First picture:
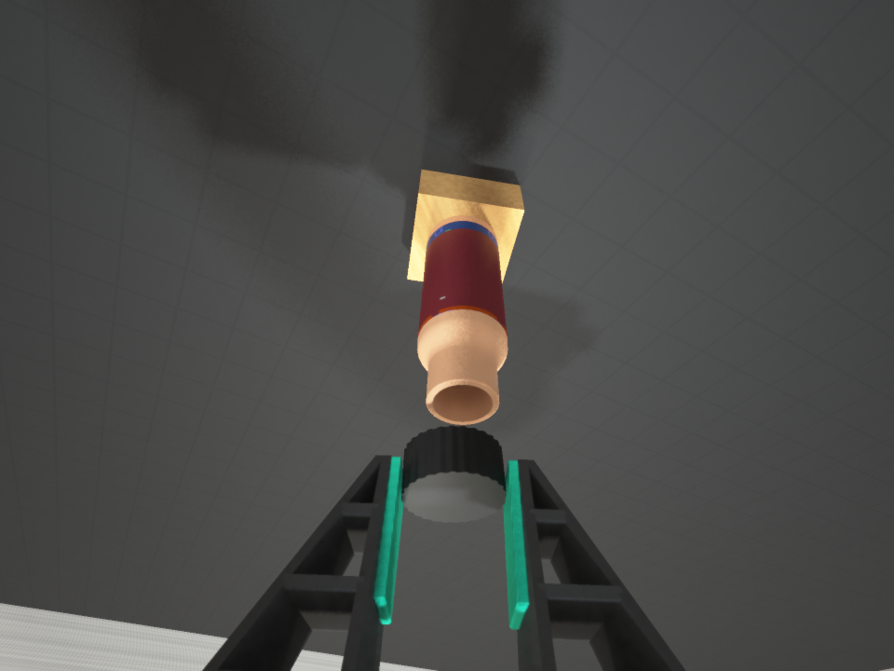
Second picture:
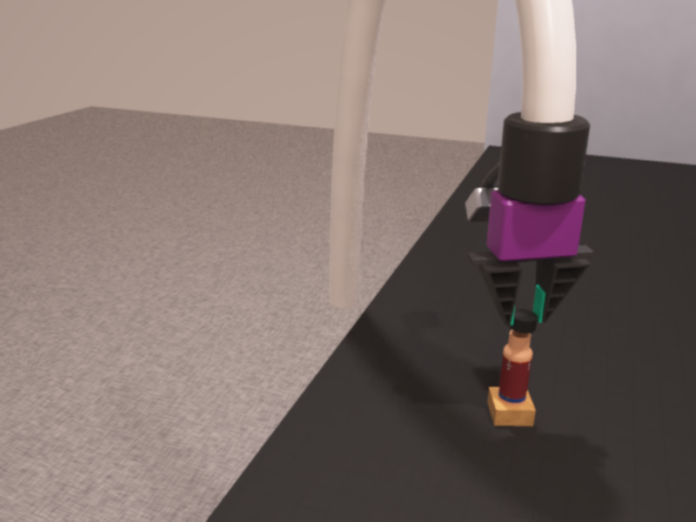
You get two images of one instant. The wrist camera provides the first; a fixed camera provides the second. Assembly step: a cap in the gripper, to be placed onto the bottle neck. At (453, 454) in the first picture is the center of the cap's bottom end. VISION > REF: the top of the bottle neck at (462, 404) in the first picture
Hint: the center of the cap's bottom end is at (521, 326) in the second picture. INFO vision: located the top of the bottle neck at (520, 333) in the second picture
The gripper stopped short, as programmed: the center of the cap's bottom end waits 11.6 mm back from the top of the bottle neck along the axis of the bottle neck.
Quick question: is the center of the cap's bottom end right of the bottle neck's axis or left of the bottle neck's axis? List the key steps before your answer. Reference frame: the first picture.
Leading end at (453, 454), bottle neck at (462, 404)
Gap along the axis ≈ 11.6 mm
Pushed straight on, it lands at (453, 418)
Its miss has a component of 8.9 px left
Scale that way ≈ 3.62 px/mm
Offset = 8.9 / 3.62 = 2.5 mm
So: left
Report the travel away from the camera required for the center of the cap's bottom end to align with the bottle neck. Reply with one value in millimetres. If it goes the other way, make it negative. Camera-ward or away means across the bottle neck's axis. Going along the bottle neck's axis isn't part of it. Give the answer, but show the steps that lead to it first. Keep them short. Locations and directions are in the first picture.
The first picture: leading end at (453, 454), bottle neck at (462, 404)
The second picture: leading end at (521, 326), bottle neck at (520, 333)
Let g be the gap along the axis, d the offset away from the first picture's camera, and s the offset to the right in the first picture
s ≈ -2.5 mm
In the first picture it looks 13.1 mm out along the axis: 0.79 g + 0.61 d + 0.01 s = 13.1
In the second picture it looks 6.8 mm out along the axis: 0.87 g - 0.44 d + 0.22 s = 6.8
Solving: g = 11.7 mm, d = 6.4 mm
So: -6.4
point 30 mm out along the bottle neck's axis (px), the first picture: (462, 509)
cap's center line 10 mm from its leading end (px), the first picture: (453, 489)
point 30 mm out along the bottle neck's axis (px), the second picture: (524, 306)
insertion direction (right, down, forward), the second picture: [-0.01, 0.91, 0.41]
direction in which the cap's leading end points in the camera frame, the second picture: [-0.04, 0.91, 0.41]
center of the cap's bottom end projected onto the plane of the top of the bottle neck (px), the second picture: (520, 337)
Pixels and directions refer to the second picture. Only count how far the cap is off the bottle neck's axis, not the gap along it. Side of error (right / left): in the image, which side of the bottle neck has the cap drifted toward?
Right
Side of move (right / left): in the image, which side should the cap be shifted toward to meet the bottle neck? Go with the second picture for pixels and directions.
Left
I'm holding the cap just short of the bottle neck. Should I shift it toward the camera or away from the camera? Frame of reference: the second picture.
I should shift it away from the camera.
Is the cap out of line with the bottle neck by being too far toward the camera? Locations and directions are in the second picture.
Yes
